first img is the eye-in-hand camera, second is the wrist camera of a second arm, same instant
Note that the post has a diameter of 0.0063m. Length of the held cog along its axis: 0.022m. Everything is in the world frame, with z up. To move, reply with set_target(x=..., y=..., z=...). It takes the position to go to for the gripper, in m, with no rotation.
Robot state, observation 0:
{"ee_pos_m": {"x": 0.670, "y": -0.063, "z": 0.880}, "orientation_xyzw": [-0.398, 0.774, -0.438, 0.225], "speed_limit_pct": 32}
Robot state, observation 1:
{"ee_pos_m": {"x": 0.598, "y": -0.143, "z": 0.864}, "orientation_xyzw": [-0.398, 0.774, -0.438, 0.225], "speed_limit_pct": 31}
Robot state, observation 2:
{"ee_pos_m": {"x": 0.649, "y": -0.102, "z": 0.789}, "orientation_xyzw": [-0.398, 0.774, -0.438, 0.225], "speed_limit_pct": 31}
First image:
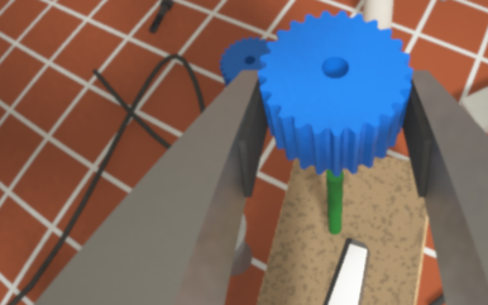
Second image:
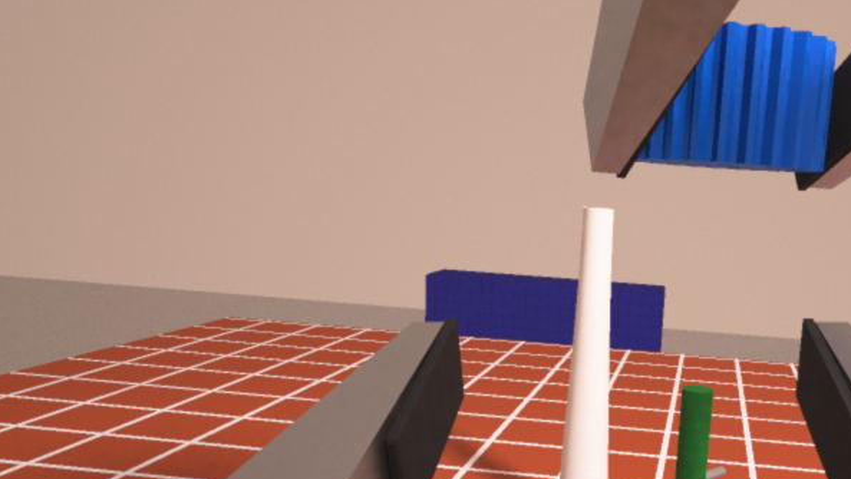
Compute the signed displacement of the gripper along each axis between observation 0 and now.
{"x": -0.021, "y": -0.039, "z": -0.091}

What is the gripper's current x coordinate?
0.649 m

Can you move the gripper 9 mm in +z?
set_target(x=0.649, y=-0.102, z=0.798)
